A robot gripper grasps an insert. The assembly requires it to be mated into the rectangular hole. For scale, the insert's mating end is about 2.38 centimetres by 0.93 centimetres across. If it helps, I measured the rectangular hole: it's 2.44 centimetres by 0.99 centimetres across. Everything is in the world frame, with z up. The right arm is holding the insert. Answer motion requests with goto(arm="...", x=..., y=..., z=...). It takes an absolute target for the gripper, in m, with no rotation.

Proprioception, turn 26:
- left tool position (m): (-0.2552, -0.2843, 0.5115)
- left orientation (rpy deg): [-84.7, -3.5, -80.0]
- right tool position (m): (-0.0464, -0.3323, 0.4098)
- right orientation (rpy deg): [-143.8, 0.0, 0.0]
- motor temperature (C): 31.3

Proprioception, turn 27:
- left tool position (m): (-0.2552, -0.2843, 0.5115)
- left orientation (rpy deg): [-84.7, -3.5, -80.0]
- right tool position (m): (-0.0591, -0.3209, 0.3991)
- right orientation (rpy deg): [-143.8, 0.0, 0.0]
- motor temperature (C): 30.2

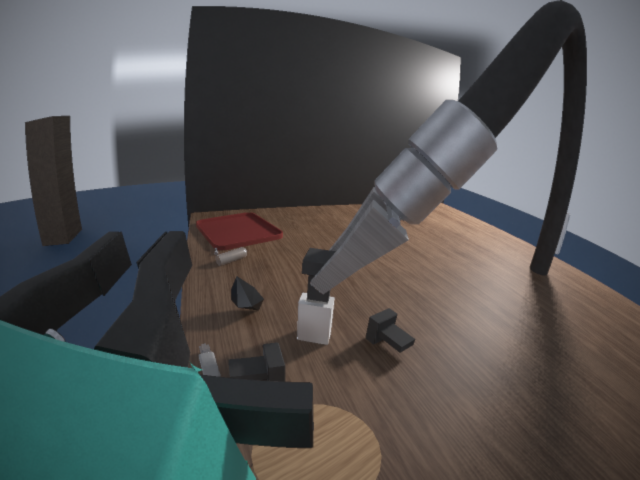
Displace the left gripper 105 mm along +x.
goto(arm="left", x=-0.1502, y=-0.2843, z=0.5115)
